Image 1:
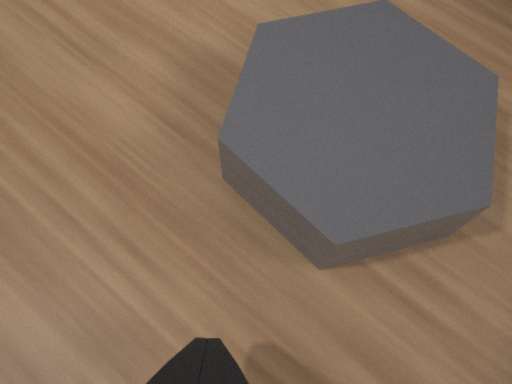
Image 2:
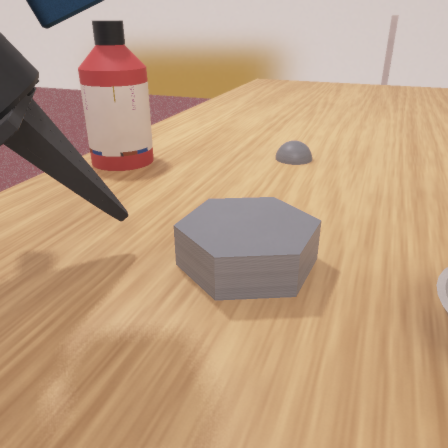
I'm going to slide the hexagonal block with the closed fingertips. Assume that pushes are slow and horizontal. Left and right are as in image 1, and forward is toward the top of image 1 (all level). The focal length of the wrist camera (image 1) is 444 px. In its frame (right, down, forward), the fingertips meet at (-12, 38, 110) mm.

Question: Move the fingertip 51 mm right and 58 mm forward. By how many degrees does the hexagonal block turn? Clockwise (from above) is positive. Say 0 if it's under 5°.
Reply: -19

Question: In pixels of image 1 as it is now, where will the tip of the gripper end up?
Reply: (384, 144)
